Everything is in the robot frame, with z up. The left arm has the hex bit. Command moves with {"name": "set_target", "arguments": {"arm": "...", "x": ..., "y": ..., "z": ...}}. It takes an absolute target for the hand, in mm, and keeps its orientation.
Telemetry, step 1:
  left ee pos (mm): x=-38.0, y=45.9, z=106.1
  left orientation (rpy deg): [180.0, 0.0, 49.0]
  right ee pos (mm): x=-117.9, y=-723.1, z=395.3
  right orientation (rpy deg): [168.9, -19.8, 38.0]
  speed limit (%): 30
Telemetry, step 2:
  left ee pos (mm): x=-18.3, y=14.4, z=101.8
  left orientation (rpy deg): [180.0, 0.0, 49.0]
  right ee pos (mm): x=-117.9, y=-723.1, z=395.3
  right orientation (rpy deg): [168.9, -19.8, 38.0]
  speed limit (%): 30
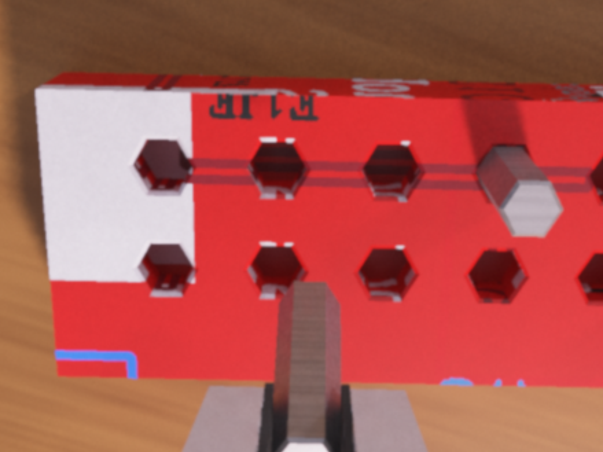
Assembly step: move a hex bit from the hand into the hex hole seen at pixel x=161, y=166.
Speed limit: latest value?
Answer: 30%
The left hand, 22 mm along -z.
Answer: {"name": "set_target", "arguments": {"arm": "left", "x": -18.3, "y": 14.4, "z": 79.8}}
